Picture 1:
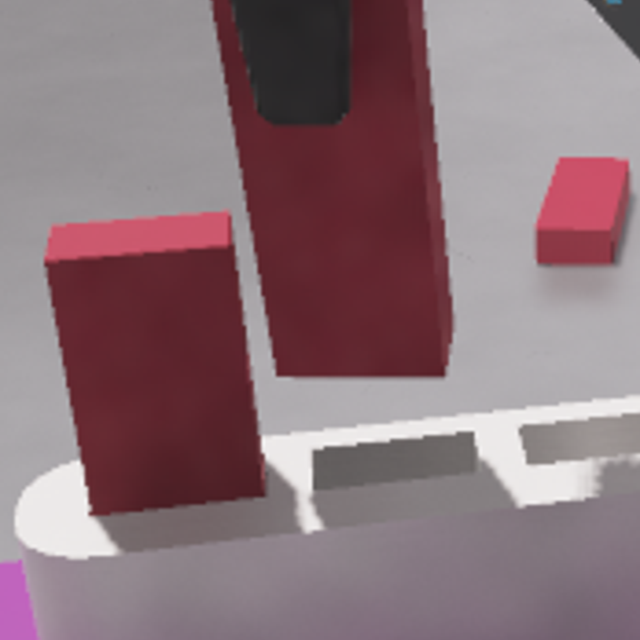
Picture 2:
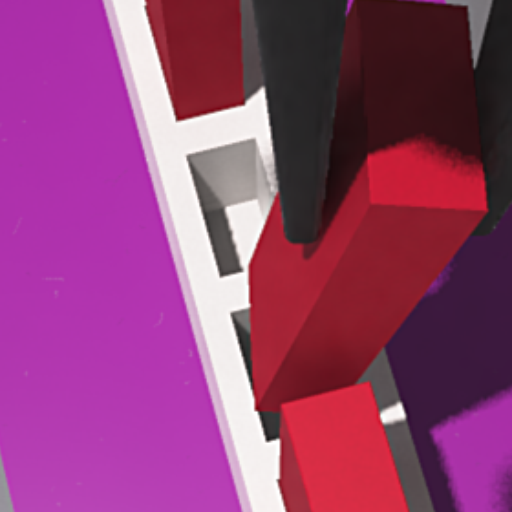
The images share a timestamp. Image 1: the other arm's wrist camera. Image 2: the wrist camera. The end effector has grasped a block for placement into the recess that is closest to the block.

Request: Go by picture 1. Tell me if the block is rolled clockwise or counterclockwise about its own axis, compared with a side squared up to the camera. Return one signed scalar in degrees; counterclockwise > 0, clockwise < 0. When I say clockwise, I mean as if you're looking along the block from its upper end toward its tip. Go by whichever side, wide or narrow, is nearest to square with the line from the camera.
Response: -12

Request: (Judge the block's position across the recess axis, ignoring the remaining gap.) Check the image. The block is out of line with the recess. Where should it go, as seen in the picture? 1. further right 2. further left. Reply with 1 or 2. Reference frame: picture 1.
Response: 1

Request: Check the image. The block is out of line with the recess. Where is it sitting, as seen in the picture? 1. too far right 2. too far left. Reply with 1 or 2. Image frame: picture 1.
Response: 2

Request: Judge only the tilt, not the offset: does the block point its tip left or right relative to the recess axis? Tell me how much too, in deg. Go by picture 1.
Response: Right, 1°

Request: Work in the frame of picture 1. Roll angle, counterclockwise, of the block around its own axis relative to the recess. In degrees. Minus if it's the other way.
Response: -12

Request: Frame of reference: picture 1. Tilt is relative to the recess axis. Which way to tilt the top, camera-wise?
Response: Away from the camera.
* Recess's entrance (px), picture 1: (395, 460)
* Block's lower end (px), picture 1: (367, 352)
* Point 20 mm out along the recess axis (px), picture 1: (383, 336)
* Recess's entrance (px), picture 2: (284, 367)
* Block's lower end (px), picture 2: (289, 339)
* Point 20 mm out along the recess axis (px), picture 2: (285, 319)
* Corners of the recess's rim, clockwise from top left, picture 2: (229, 312), (301, 293), (339, 423), (266, 442)
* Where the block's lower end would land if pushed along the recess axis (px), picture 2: (287, 381)
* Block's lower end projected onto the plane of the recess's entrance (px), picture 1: (378, 461)

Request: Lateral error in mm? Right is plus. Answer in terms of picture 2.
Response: 0.7 mm

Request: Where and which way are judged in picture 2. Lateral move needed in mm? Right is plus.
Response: -0.7 mm

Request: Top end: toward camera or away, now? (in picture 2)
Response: away

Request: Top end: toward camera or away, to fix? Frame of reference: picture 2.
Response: toward
